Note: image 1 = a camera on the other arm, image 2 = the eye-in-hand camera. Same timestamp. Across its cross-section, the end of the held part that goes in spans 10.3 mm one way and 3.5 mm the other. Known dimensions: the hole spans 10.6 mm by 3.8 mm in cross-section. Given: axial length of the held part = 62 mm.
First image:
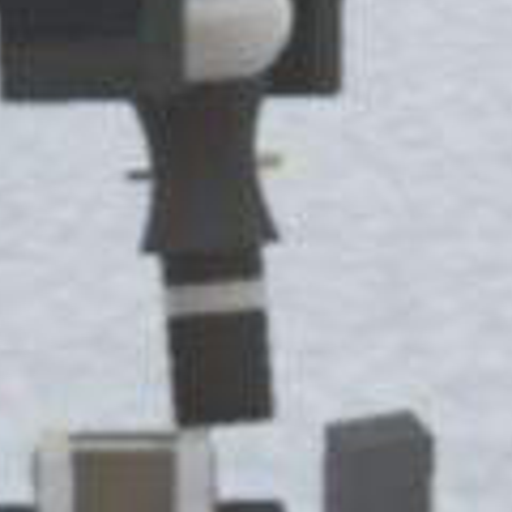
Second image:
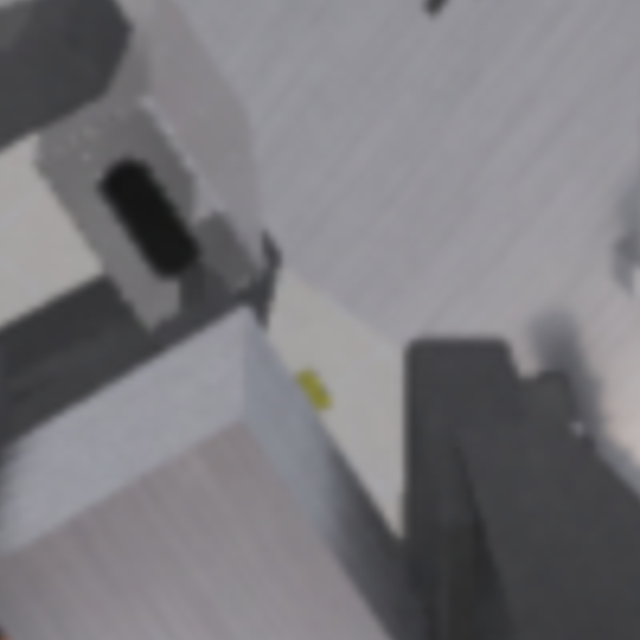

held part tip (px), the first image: [224, 423]
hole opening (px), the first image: [123, 437]
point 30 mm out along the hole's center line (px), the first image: [118, 134]
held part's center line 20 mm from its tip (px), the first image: [208, 224]
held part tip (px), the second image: [225, 319]
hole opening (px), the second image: [150, 220]
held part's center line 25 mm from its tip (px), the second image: [219, 425]
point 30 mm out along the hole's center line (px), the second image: [146, 363]
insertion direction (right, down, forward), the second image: [-0.04, -0.34, 0.94]
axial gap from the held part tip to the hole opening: 1 mm
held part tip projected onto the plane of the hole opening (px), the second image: [225, 314]
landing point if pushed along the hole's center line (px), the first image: [224, 433]
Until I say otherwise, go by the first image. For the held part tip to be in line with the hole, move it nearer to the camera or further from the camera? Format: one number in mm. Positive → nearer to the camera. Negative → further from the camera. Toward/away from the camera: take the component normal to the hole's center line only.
1
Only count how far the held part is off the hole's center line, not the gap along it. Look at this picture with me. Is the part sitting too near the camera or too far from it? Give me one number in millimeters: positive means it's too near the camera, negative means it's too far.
-1 mm
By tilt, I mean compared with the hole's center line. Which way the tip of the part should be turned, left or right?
It should be turned to the left.
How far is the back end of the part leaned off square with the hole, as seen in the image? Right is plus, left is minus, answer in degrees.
-4°
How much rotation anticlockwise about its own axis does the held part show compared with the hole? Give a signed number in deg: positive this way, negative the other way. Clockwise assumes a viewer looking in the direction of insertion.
1
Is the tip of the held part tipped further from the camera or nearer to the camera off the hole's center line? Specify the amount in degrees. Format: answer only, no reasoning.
0 degrees
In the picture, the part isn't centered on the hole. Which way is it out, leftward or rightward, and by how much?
Rightward, 10 mm
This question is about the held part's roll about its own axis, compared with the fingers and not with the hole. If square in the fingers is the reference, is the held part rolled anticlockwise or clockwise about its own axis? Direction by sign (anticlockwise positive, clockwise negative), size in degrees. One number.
32
